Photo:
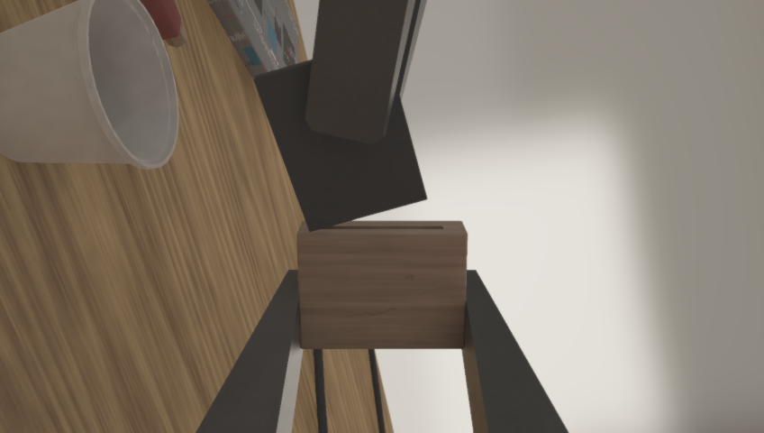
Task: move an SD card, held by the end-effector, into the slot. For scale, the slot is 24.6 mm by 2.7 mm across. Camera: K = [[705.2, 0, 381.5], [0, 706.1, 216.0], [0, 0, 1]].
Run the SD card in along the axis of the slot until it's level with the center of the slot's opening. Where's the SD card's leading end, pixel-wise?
(368,232)

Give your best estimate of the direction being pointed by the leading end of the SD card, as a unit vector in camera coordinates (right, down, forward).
[0.26, 0.85, 0.46]

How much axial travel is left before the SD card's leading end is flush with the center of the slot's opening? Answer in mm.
4 mm

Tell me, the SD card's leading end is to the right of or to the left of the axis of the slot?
left

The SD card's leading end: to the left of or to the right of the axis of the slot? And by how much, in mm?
left, 3 mm

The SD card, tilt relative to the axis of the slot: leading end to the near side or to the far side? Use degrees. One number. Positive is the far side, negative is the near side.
15

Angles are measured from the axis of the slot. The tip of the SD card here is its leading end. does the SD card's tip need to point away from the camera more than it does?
no

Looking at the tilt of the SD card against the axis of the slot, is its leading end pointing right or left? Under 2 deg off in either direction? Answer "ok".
right

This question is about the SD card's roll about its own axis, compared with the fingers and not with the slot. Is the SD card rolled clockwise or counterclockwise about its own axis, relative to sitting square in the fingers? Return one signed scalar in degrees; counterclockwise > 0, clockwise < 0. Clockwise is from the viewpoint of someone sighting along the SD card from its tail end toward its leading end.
9

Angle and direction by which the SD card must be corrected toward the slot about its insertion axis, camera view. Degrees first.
2° clockwise

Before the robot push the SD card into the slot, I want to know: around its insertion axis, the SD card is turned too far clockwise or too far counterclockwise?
Too far counterclockwise

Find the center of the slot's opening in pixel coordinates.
(382,227)

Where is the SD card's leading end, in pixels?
(368,213)

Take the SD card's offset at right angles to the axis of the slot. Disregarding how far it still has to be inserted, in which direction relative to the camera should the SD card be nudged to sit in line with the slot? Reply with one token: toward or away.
away

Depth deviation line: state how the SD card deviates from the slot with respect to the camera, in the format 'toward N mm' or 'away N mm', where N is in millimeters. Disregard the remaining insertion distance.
toward 4 mm

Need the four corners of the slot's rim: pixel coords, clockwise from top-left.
(322,225), (442,225), (443,229), (321,229)

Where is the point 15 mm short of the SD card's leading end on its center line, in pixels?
(346,145)
